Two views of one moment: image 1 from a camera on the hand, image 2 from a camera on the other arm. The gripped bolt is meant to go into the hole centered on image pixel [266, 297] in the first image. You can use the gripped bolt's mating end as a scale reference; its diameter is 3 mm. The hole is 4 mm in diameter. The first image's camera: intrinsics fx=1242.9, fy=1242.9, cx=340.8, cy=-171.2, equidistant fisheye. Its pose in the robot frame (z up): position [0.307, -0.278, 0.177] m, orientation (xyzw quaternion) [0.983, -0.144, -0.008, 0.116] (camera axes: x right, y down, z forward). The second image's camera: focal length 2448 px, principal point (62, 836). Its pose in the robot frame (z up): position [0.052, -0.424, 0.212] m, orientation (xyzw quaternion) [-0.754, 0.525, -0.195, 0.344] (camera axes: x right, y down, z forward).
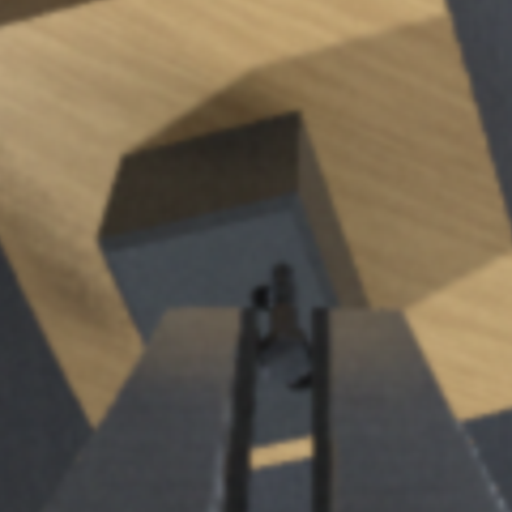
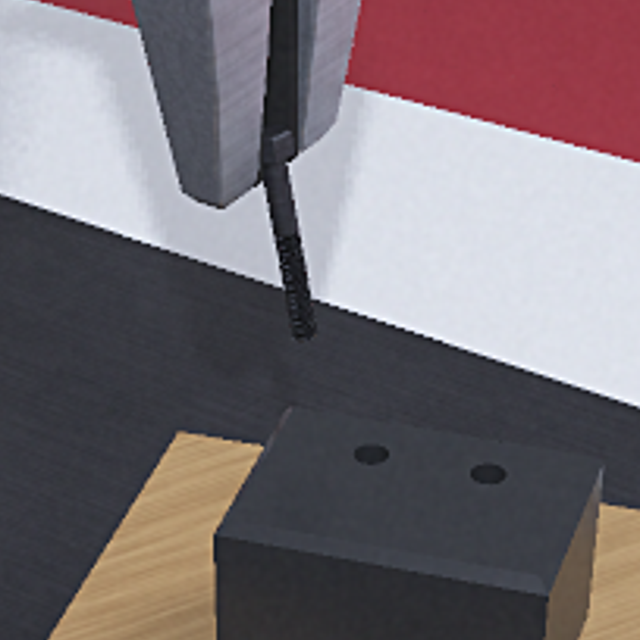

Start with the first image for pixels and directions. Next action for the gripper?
Swing the gripped bolt's rear end 14° to the far side, pivoting on its tip. Move the gripped bolt 2 mm left and 11 mm to the far side. Then slide it straight in.
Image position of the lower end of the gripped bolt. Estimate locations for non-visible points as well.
(281, 274)
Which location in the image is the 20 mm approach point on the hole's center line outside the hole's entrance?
(259, 400)
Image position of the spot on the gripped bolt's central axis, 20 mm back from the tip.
(284, 344)
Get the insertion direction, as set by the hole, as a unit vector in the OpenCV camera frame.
[-0.02, -0.23, 0.97]
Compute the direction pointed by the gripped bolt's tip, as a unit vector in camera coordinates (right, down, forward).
[-0.06, 0.01, 1.00]
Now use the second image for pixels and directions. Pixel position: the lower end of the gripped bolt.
(305, 336)
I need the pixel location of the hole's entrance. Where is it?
(371, 454)
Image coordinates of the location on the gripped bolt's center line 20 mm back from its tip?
(274, 165)
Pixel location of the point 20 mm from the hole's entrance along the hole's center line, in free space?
(375, 300)
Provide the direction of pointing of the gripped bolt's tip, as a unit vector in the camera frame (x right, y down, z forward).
[0.22, 0.82, 0.53]
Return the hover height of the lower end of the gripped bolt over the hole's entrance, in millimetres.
11 mm
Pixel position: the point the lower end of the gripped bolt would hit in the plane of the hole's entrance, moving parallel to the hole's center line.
(305, 415)
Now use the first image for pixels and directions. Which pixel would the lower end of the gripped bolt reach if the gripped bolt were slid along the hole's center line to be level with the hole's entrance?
(284, 224)
